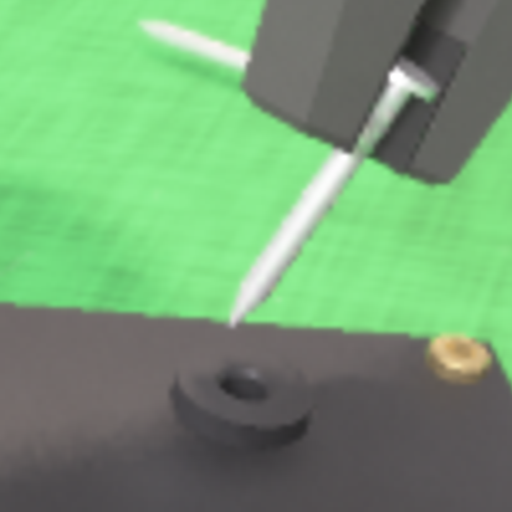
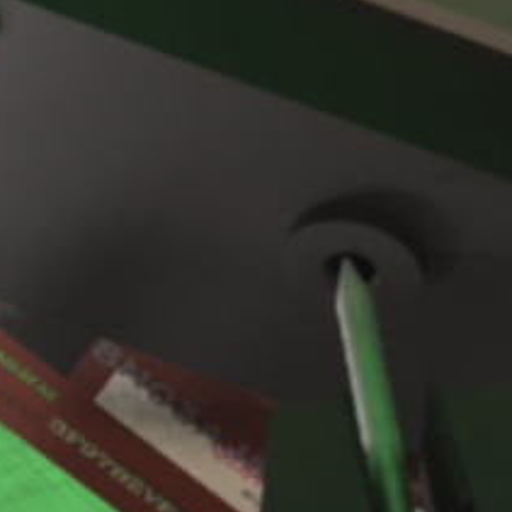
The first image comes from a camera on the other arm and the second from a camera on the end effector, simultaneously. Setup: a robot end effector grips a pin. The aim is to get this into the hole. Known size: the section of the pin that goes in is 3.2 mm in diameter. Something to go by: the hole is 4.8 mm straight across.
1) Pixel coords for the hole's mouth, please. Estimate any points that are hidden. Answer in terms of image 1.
x=245, y=384
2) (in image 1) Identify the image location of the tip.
x=230, y=326
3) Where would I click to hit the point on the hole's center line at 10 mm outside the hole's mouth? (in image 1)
x=267, y=302
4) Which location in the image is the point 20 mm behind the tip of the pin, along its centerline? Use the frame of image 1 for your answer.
x=339, y=169
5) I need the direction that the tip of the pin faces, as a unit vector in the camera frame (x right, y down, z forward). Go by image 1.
[-0.49, 0.78, 0.40]
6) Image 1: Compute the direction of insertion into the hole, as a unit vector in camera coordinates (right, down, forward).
[-0.14, 0.83, 0.54]
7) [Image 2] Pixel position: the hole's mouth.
x=350, y=273
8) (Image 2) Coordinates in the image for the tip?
x=346, y=259
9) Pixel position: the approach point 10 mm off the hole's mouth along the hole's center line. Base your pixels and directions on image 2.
x=327, y=349
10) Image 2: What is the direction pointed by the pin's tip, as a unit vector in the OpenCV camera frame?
[-0.10, -0.84, 0.53]
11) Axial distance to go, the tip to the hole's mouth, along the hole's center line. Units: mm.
3.4 mm
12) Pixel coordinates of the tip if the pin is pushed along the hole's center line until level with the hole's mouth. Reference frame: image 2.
x=354, y=234
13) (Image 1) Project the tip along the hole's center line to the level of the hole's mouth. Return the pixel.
x=223, y=352
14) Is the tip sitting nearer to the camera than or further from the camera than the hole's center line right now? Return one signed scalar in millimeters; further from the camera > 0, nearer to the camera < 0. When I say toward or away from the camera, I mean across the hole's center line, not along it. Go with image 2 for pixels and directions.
-5.5
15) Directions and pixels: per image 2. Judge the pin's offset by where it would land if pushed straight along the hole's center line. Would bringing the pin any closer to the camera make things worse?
Yes
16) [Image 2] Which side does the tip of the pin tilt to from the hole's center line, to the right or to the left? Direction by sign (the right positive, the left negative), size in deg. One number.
-22
